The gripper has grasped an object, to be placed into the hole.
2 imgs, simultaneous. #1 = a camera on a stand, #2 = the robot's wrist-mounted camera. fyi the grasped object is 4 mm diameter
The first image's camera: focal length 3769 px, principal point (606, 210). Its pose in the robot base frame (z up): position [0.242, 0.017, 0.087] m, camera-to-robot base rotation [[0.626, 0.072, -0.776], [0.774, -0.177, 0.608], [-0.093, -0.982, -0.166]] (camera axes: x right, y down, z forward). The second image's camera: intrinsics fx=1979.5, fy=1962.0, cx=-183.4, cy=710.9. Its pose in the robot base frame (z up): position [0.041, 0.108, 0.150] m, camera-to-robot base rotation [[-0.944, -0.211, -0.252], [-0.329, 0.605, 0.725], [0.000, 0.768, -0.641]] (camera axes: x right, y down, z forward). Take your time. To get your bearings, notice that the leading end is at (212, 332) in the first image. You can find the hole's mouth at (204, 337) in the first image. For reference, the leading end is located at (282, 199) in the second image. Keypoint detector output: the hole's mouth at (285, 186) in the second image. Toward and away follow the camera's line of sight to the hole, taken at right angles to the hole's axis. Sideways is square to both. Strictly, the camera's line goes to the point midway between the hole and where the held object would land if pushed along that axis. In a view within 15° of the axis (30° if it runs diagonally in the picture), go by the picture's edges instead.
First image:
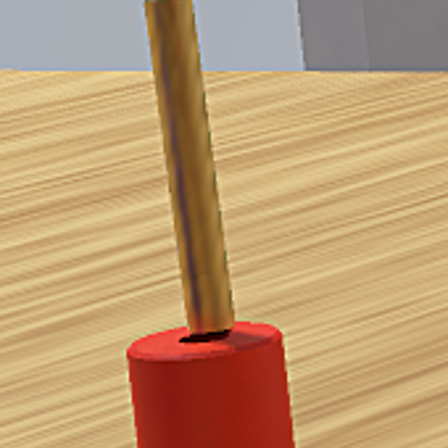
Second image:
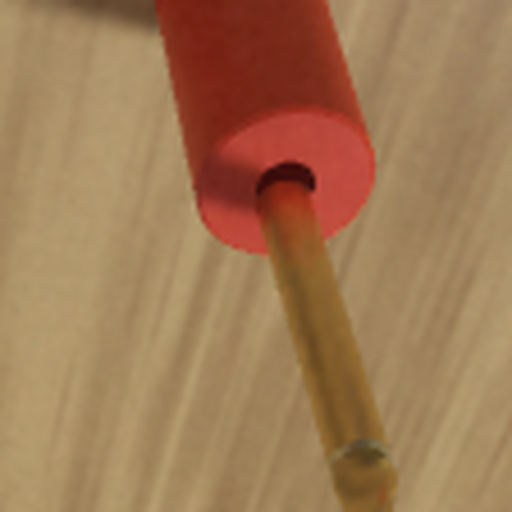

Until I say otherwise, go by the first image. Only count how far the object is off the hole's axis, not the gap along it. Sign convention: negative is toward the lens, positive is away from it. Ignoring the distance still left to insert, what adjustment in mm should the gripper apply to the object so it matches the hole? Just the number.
-0.7
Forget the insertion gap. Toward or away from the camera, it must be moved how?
Toward the camera
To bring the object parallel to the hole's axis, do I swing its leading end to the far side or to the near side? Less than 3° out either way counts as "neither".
neither
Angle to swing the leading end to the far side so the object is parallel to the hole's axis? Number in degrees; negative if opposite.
1
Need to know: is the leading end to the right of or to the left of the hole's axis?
right
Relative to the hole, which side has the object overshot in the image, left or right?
Right
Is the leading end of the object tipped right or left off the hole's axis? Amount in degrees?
right, 1°
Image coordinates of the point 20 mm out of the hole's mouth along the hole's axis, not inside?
(176, 98)
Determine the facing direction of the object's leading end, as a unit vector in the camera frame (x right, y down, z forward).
[0.12, 0.98, 0.15]
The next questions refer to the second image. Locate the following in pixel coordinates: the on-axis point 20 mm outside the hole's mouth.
(331, 365)
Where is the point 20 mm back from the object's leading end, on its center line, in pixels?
(335, 380)
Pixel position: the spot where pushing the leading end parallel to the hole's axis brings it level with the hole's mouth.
(281, 198)
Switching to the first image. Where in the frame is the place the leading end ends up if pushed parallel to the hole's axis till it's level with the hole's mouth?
(212, 335)
